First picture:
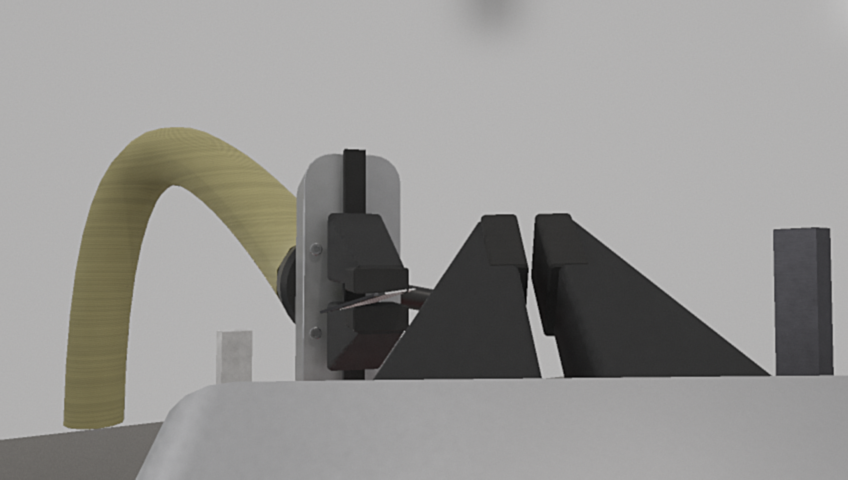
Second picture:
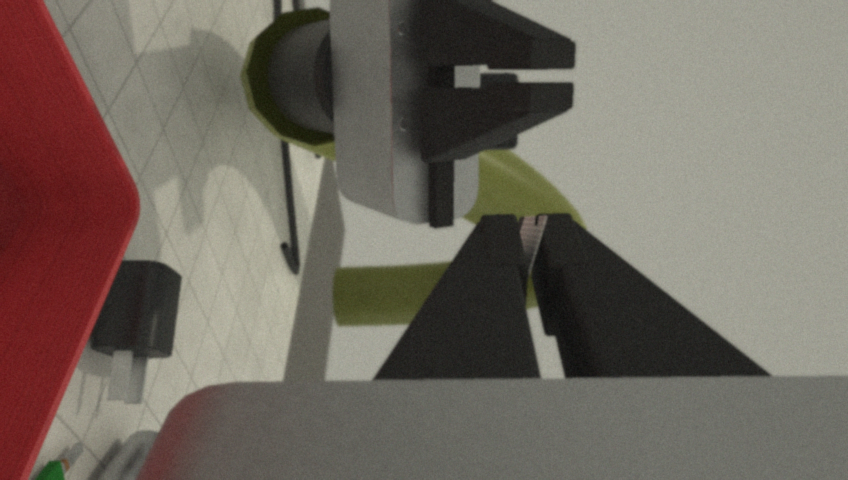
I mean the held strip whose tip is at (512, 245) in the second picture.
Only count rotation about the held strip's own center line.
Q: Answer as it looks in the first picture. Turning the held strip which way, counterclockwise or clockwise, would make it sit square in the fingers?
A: clockwise
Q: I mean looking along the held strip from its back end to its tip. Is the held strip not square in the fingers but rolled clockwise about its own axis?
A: yes
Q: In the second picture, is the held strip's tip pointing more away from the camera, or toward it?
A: away
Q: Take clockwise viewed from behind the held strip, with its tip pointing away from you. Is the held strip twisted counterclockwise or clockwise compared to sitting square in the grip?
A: clockwise
